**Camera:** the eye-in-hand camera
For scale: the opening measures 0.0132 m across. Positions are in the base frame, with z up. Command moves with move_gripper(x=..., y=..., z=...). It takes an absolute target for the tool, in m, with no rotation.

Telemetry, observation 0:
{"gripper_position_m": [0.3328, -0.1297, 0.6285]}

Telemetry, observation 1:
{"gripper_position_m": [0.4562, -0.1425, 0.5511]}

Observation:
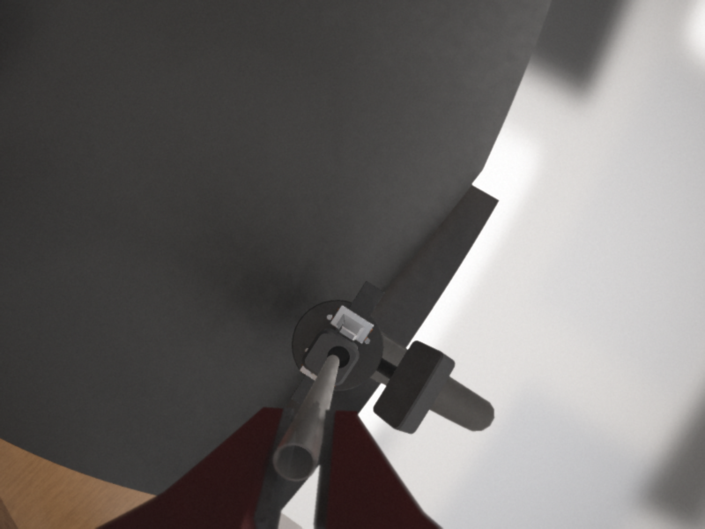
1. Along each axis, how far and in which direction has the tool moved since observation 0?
[0.1234, -0.0128, -0.0774]

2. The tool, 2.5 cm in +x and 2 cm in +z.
move_gripper(x=0.4812, y=-0.1425, z=0.5711)
